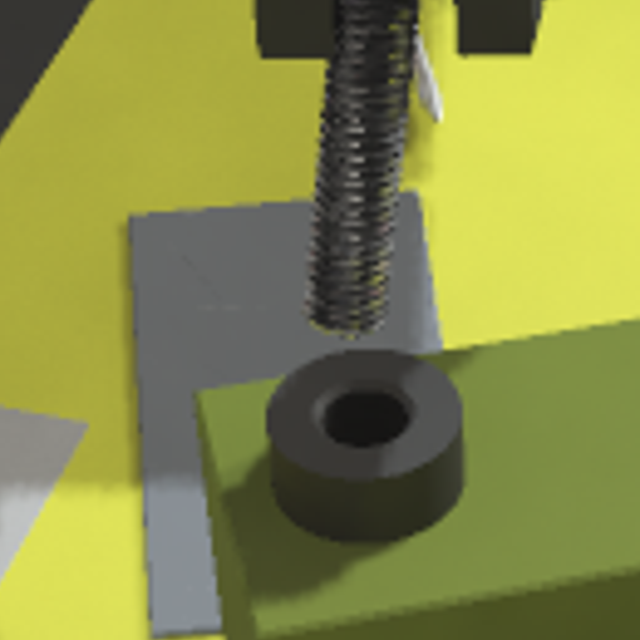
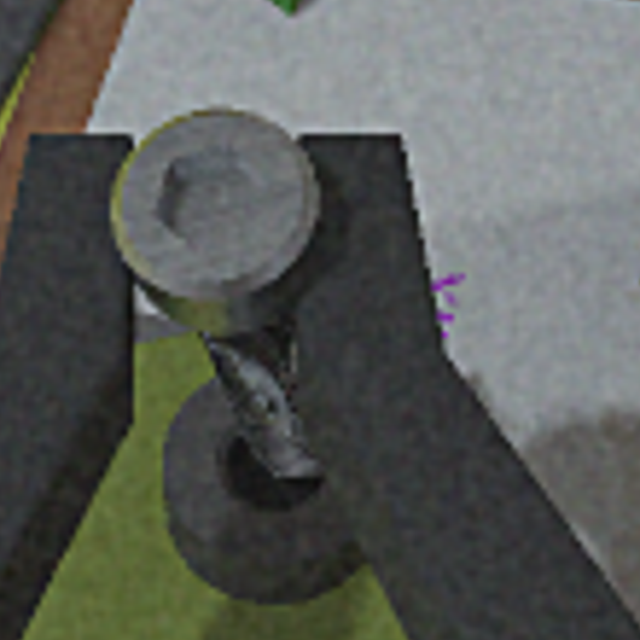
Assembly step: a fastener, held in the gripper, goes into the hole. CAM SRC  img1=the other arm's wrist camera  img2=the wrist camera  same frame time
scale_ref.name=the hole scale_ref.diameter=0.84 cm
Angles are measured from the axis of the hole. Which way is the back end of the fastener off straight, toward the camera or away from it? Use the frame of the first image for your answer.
Away from the camera, by 8.6°.
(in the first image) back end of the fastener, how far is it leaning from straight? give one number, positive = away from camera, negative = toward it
+8.6°
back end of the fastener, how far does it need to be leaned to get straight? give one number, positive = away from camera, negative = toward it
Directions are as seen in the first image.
-8.6°
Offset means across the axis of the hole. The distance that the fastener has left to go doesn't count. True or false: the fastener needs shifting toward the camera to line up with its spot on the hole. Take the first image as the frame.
True
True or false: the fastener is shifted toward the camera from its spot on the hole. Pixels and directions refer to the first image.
False
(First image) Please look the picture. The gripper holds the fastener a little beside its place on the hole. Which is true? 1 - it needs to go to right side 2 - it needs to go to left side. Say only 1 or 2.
1
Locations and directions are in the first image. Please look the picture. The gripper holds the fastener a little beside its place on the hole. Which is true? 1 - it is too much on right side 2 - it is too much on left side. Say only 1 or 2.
2
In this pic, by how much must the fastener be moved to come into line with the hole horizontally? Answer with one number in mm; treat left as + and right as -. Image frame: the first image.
-1.3 mm
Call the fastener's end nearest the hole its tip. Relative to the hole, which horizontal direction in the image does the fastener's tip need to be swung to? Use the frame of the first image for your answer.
Right
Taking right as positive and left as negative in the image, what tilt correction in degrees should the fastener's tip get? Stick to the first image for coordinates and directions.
8.8°
